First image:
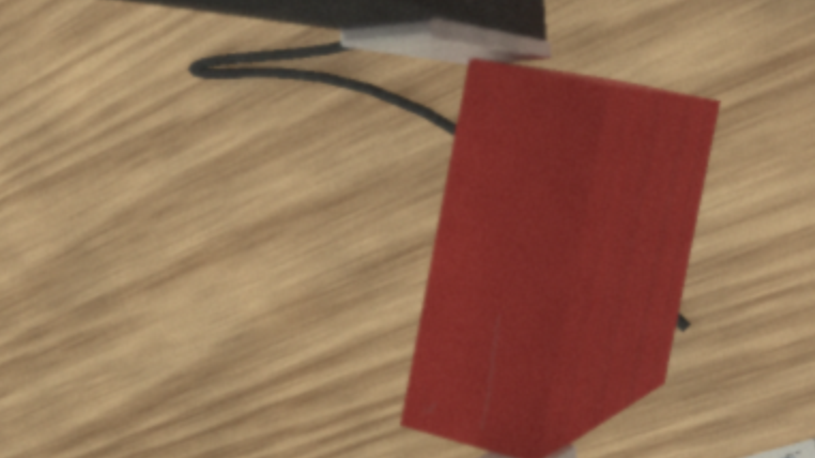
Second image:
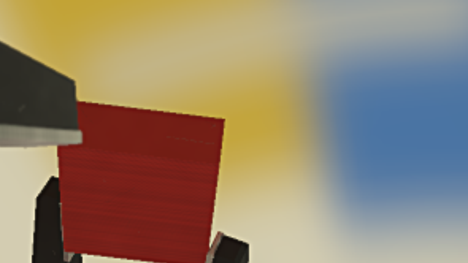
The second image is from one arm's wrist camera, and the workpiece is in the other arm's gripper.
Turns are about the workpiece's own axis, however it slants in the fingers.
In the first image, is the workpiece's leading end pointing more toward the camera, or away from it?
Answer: away
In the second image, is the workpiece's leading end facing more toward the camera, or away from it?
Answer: toward
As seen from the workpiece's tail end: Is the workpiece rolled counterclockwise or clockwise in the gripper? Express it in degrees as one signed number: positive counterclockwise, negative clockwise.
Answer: -15
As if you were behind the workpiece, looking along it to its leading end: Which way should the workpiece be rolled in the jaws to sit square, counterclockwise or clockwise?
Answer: counterclockwise
